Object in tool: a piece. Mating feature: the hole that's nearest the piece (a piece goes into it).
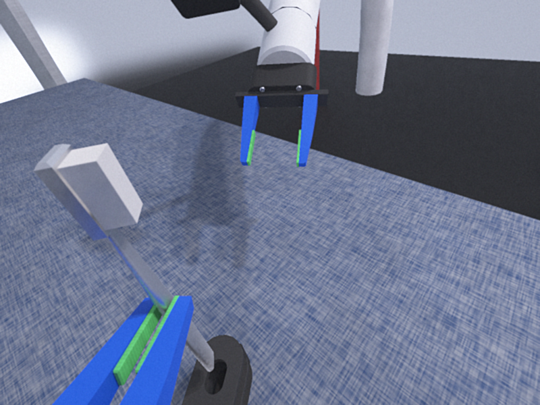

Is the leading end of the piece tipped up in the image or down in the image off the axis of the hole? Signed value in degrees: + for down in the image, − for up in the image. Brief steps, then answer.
Leading end at (211, 362)
50 mm back along its center line: (184, 327)
If it were straight, that would be at (184, 327)
The difference has a component of 0.2 px up in the image
At about 2.19 px/mm, that's 0.2 / 2.19 = 0.1 mm
Its tail end leans asin(0.1 / 50) = 0° that way
Final answer: 0
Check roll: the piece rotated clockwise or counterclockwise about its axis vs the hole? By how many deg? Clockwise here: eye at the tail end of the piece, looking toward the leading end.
counterclockwise, 20°
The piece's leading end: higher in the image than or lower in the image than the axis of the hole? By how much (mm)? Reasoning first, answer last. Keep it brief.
Leading end at (211, 362), hole at (215, 375)
Gap along the axis ≈ 13.5 mm
Pushed straight in, it lands at (217, 370)
Its miss has a component of 5.9 px up in the image
Scale that way ≈ 1.84 px/mm
Offset = 5.9 / 1.84 = 3.2 mm
Final answer: higher, 3.2 mm
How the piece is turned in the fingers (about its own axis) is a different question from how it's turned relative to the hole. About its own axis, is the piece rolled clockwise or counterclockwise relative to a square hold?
counterclockwise
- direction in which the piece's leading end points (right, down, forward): [0.12, 0.75, 0.65]
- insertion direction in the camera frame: [0.12, 0.75, 0.66]
